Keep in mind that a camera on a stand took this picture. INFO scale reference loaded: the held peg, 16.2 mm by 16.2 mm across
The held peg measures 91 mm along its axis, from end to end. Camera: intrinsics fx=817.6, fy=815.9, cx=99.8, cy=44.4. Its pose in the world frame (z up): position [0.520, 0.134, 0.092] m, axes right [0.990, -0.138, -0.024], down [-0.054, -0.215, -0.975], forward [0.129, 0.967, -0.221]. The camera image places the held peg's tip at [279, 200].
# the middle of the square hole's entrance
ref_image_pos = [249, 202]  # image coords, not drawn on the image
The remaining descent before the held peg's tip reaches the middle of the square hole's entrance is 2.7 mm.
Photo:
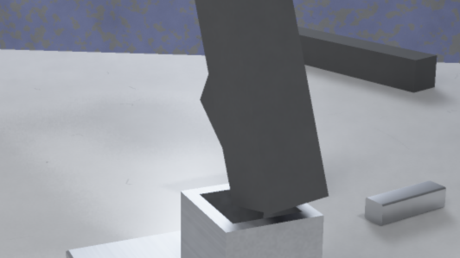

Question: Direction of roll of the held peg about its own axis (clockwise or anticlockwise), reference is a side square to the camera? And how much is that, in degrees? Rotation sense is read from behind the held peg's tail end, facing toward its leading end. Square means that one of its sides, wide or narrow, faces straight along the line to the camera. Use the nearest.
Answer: anticlockwise, 33°

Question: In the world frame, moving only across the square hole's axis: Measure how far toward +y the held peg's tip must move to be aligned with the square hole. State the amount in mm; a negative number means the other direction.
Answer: 6.2

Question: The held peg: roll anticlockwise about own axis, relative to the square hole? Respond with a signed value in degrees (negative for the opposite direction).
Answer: 6

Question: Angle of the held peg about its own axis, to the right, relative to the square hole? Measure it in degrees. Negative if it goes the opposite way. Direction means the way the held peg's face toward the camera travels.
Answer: 6

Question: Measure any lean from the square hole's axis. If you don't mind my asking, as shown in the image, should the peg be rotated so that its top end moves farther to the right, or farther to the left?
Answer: Its top end should move 11° farther to the right.

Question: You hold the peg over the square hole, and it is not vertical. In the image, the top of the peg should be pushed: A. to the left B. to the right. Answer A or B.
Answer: B

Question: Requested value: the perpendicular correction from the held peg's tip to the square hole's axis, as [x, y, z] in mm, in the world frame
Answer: [-5.4, 6.2, 0.0]

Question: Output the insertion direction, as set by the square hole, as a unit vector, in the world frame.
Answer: [0.00, 0.00, -1.00]

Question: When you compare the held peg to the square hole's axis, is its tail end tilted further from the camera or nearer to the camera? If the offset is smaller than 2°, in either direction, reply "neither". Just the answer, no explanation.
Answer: further

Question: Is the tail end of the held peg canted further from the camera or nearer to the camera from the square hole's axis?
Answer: further

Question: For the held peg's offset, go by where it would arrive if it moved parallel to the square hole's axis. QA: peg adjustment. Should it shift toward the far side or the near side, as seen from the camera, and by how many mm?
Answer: Far side, 4.1 mm

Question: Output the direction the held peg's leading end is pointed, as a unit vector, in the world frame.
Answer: [0.13, -0.22, -0.97]
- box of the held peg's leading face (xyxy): [232, 188, 328, 214]
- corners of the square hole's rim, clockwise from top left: [198, 194], [264, 183], [303, 211], [232, 223]
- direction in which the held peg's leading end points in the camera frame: [0.18, 0.98, 0.01]
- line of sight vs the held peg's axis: 77°
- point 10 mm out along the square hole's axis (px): [250, 164]
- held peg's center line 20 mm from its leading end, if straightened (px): [281, 120]
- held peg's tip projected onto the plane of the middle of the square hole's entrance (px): [279, 211]
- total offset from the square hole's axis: 8.2 mm
